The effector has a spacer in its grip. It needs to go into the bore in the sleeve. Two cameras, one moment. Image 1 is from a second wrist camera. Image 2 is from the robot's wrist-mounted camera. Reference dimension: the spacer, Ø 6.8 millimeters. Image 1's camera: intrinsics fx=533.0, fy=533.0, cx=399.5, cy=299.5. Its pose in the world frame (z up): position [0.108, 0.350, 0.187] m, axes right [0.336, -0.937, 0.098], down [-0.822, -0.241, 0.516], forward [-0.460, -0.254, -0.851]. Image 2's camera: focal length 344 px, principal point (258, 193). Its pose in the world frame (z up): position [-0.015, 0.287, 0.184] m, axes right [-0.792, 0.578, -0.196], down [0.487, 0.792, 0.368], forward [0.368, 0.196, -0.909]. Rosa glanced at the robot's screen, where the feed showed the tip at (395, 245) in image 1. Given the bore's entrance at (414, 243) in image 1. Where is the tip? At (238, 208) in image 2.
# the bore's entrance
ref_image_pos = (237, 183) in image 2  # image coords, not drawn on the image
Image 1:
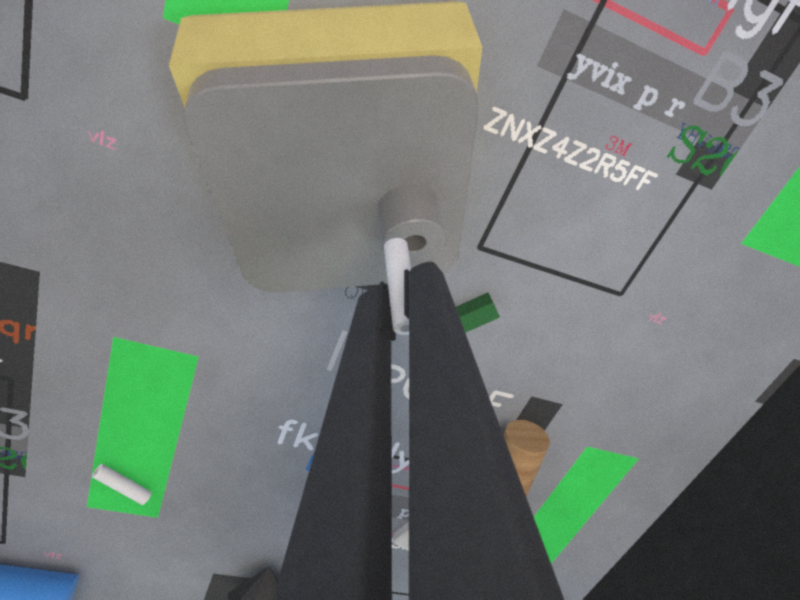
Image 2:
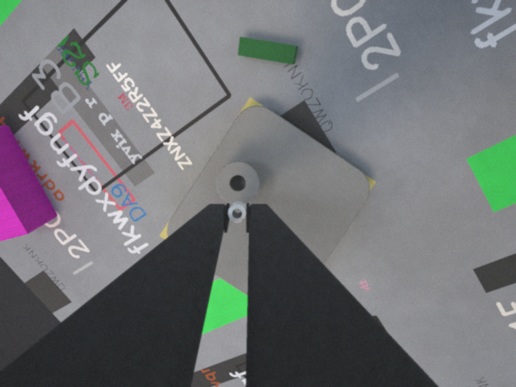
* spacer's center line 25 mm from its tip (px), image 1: (405, 320)
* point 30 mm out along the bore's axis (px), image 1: (427, 324)
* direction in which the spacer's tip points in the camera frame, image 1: [-0.10, -0.83, 0.55]
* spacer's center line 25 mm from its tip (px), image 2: (237, 213)
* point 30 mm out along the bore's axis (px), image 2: (234, 184)
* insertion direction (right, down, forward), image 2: [-0.02, -0.05, 1.00]
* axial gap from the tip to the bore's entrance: 8.3 mm
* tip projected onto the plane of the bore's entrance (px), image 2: (238, 207)
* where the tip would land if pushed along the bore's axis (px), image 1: (392, 224)

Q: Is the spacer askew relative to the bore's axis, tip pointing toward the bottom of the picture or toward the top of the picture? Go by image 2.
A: down

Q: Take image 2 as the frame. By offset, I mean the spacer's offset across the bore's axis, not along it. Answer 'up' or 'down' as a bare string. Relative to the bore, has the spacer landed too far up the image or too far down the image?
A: down

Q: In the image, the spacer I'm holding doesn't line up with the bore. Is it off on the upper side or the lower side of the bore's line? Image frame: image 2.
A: lower

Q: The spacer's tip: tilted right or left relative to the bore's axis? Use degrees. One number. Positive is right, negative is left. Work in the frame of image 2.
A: -1

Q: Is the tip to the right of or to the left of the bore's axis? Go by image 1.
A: left

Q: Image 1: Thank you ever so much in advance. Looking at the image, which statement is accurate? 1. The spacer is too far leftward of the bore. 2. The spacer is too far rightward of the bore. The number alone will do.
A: 1
